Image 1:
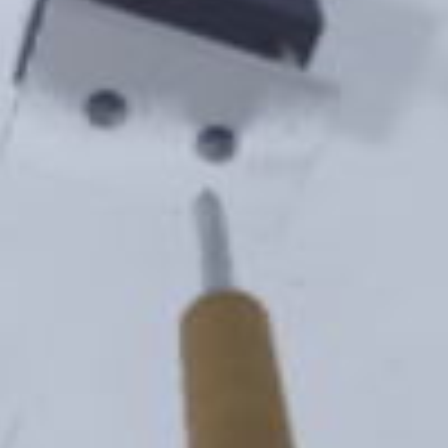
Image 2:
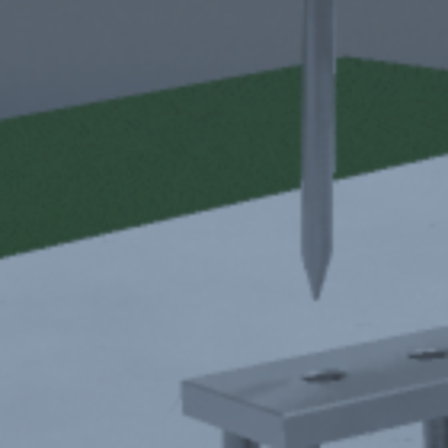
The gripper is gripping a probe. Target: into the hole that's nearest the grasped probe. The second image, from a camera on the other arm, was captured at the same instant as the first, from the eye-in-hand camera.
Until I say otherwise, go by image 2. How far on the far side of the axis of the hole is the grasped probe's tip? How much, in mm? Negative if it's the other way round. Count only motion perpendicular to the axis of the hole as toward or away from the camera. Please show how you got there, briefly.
Image 2: tip at [316, 300], hole at [323, 376]
Image 1: tip at [205, 189], hole at [217, 144]
Let g be the gap along the axis, d the offset away from image 2's camera, and s the offset to the right in image 2
s ≈ -0.5 mm
In image 2 it looks 9.7 mm out along the axis: 0.97 g + 0.23 d = 9.7
In image 1 it looks -2.2 mm across the axis (right is positive): -0.84 d - 0.55 s = -2.2
Solving: g = 9.3 mm, d = 2.9 mm
So: 2.9
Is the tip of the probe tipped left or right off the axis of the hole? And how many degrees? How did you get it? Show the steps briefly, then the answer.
Tip at [316, 300]
30 mm back along its center line: [319, 57]
If it were straight, that would be at [304, 56]
The difference has a component of 14.4 px right
At about 8.21 px/mm, that's 14.4 / 8.21 = 1.8 mm
Its back end leans asin(1.8 / 30) = 3° that way, so its tip points left
So: left, 3 deg
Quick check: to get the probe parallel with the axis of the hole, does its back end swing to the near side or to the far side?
far side
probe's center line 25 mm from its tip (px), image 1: [216, 268]
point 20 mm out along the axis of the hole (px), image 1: [223, 212]
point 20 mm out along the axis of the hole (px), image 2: [316, 218]
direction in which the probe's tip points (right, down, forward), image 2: [0.02, 0.89, 0.45]
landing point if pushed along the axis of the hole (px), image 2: [319, 370]
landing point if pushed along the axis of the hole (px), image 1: [203, 159]
